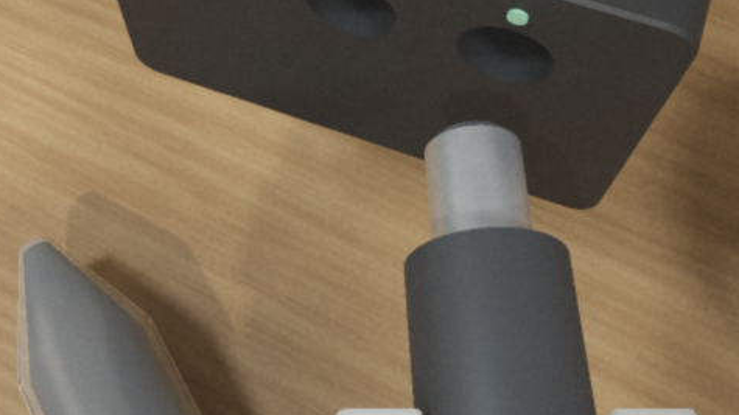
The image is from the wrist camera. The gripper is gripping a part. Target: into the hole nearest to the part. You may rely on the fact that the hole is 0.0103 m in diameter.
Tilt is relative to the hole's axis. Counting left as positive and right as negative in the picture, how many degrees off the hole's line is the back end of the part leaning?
-21°

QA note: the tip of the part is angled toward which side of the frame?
Left

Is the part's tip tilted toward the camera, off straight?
No.

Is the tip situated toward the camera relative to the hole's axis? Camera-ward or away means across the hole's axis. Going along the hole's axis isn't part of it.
No

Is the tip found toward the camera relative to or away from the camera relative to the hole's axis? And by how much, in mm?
3.2 mm away

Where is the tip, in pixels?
x=470, y=138

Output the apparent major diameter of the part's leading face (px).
67

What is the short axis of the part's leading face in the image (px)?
33

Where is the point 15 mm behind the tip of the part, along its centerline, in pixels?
x=486, y=273

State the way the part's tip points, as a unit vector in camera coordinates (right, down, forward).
[0.00, -0.84, 0.53]

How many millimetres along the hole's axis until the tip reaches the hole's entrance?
8.6 mm

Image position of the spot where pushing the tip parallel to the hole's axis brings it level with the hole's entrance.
x=494, y=68

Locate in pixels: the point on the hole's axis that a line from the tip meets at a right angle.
x=481, y=126
